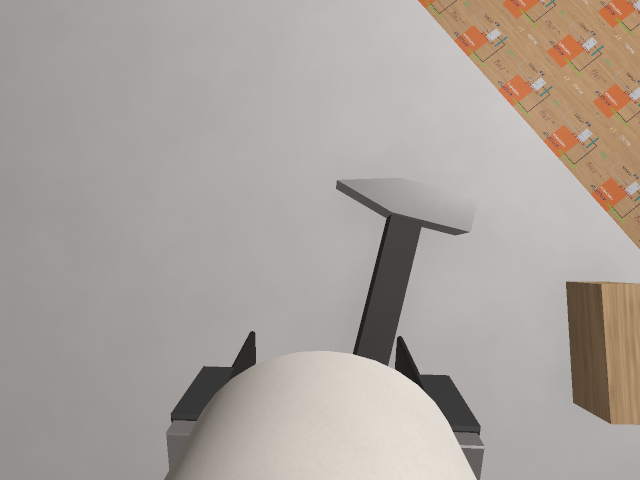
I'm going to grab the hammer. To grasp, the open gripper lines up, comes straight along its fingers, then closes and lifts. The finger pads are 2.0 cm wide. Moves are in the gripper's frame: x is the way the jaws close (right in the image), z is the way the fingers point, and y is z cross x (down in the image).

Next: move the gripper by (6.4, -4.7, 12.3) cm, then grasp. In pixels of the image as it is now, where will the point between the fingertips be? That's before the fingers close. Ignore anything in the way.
(399, 232)

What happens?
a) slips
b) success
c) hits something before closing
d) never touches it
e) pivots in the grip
c

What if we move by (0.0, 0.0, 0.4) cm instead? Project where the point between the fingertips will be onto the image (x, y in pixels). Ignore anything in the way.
(325, 345)

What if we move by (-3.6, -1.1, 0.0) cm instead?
(259, 328)

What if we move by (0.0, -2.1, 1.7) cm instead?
(326, 302)

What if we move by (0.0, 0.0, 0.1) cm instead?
(325, 348)
